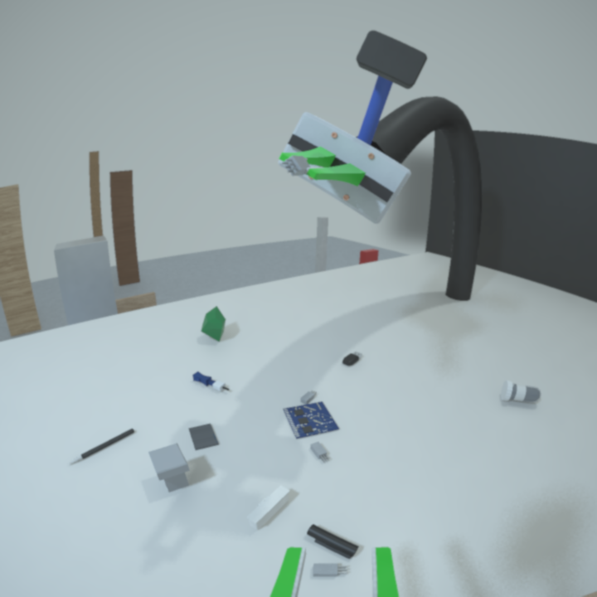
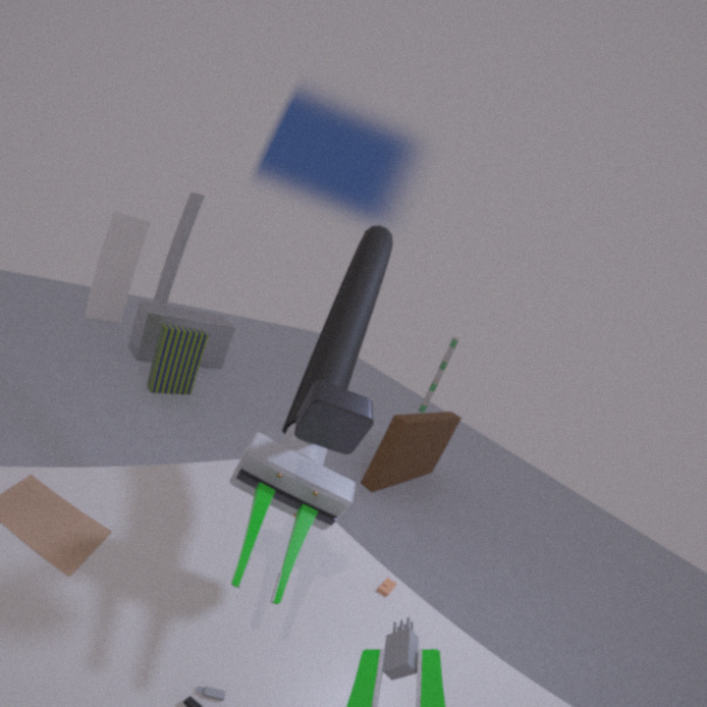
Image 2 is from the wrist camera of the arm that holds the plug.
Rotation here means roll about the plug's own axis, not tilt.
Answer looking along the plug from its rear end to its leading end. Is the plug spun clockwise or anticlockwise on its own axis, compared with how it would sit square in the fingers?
anticlockwise
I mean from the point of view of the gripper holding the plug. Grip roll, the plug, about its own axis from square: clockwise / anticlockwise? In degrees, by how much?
28° anticlockwise
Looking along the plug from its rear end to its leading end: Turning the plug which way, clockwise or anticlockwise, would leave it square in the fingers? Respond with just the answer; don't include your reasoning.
clockwise
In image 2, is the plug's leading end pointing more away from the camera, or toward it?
away
